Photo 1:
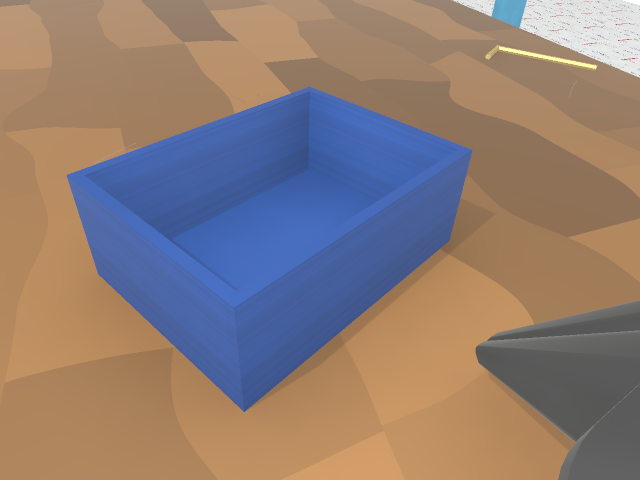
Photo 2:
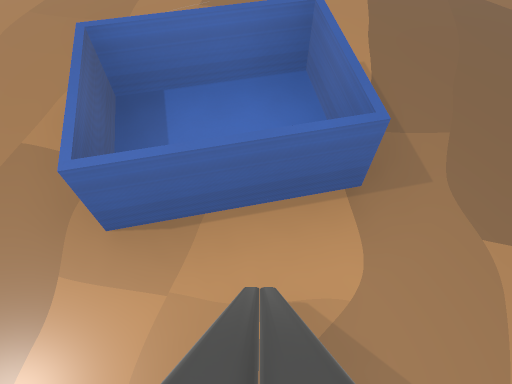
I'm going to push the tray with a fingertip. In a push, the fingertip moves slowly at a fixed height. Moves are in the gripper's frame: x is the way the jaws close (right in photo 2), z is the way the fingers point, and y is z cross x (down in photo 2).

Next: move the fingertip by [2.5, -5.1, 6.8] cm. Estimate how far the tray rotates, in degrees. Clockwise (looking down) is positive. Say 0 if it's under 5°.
-28
